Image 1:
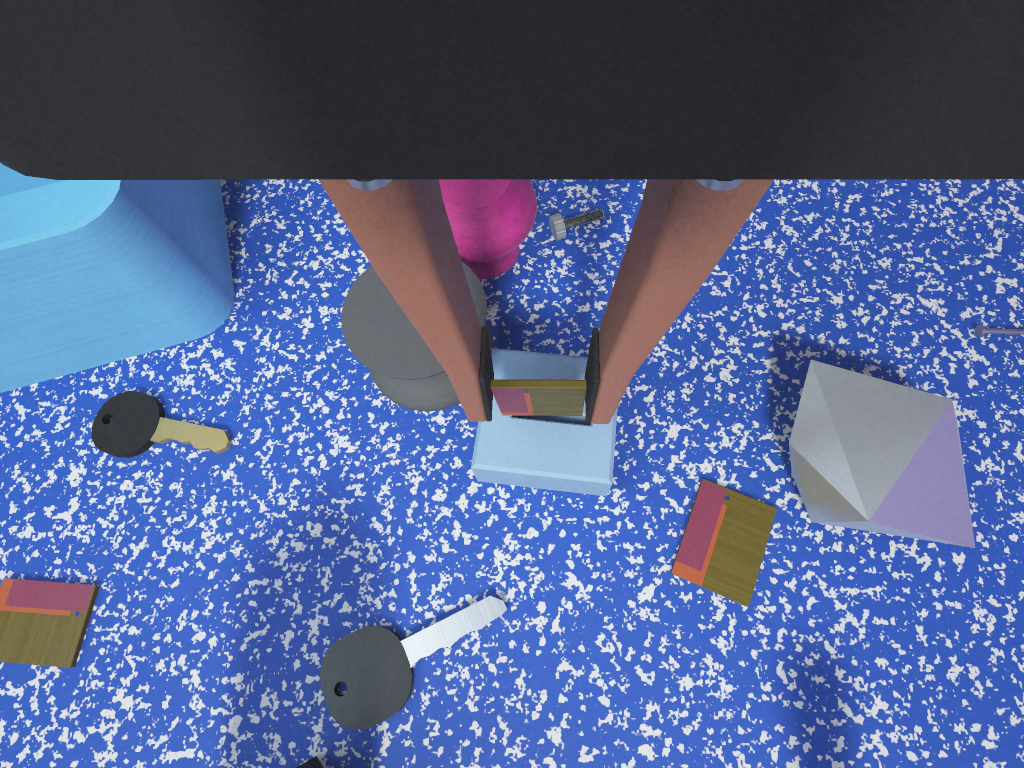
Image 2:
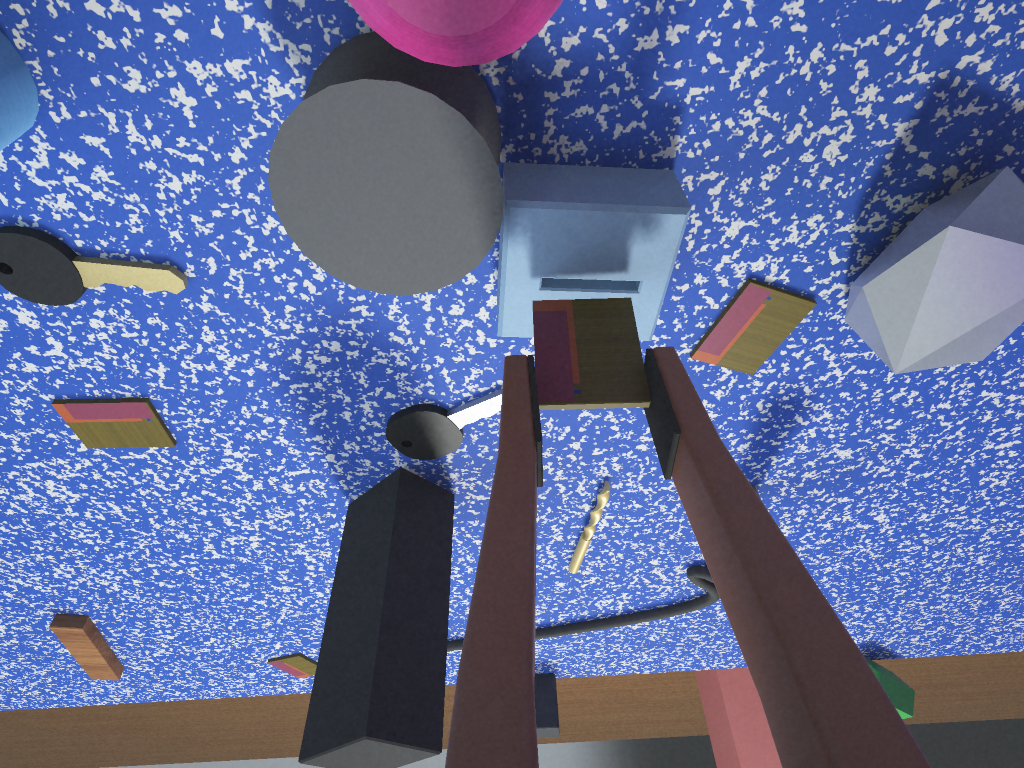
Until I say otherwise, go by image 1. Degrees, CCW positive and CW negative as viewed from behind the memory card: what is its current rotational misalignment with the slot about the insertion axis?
6°

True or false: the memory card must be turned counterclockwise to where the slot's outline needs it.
False

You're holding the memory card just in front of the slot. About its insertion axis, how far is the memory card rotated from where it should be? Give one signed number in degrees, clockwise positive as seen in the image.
-6°

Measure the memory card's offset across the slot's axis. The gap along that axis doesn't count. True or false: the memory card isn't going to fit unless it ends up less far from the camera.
False

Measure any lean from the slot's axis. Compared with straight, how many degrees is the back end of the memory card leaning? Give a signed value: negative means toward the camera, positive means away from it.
-6°

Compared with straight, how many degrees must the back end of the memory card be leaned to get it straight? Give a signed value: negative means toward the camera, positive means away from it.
+6°

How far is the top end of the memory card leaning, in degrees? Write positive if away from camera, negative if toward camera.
-6°

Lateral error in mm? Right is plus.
-3 mm
